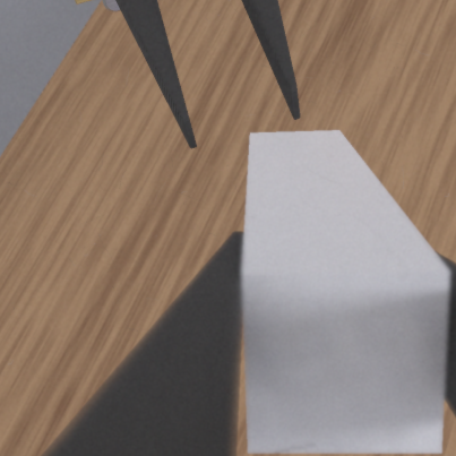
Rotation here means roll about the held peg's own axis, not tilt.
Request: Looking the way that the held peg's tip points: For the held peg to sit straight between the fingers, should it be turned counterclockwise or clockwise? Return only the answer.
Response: Clockwise
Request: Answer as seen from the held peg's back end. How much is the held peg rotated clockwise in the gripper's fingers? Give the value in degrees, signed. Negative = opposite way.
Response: -4
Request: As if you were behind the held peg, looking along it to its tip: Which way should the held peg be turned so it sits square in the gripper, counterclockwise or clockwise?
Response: Clockwise
